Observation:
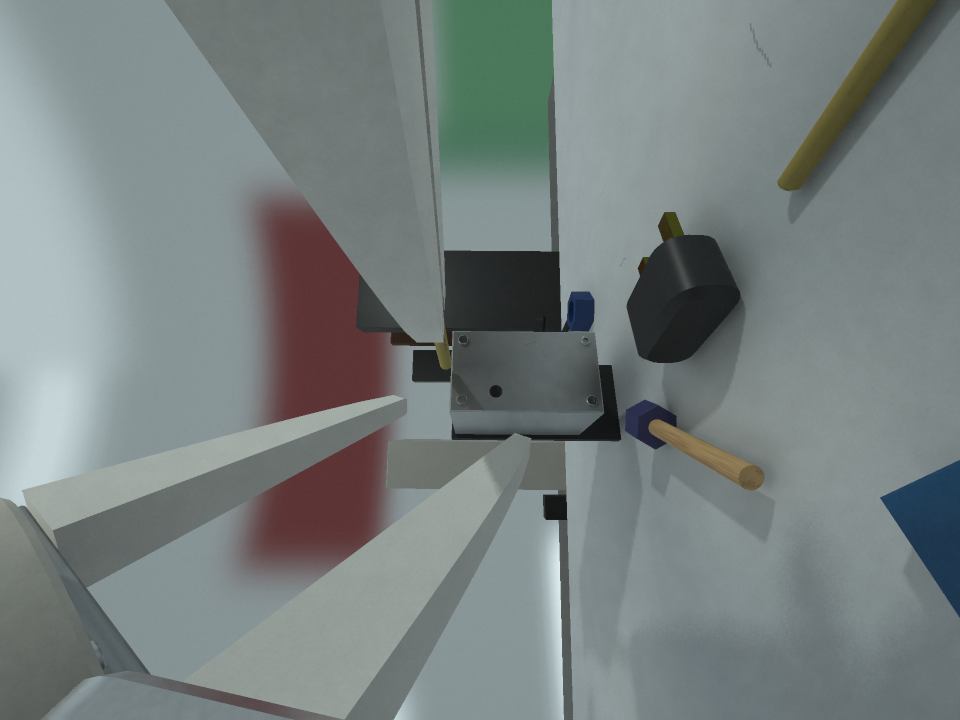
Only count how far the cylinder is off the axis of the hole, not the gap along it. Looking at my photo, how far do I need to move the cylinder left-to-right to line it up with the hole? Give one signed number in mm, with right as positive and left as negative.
+22.3 mm

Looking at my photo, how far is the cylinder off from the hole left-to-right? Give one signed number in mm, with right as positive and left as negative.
-22.3 mm

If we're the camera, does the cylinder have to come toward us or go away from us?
toward us

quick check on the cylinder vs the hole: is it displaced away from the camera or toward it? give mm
away from the camera, 13.0 mm

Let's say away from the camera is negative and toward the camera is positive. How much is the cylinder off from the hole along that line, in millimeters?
-13.0 mm
